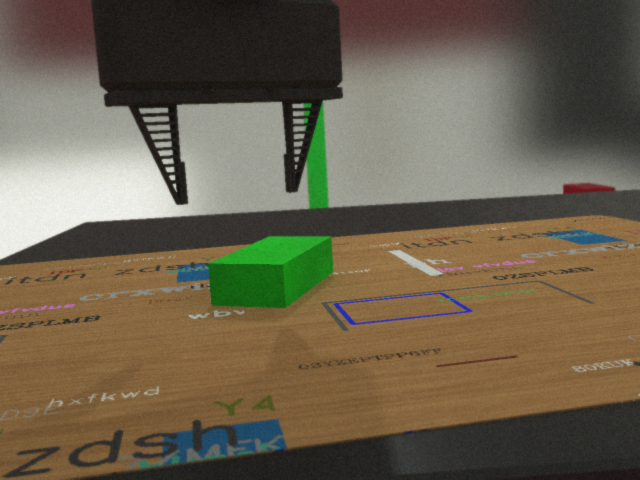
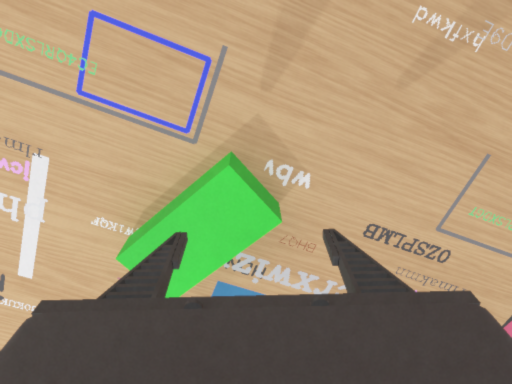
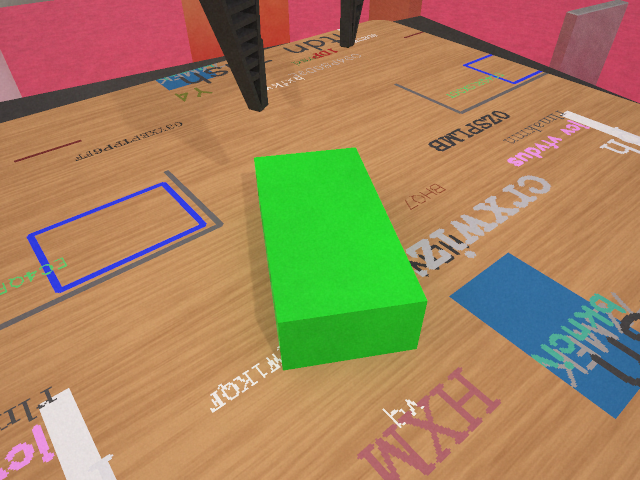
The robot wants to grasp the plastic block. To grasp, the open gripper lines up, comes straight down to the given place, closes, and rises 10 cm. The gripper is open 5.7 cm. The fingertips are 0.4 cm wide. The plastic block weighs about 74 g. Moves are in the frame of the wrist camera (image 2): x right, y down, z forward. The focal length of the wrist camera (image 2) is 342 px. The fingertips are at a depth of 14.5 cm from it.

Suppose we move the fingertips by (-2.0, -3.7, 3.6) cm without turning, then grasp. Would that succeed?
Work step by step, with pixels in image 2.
Open fingertips: (163, 157) and (270, 154)
Their height above the table: 0.8 cm
Way in: clear.
The fingers overlap it by 1.4 cm from their tips.
They only catch its edge, so the first finger pushes it aside.
Answer: No.
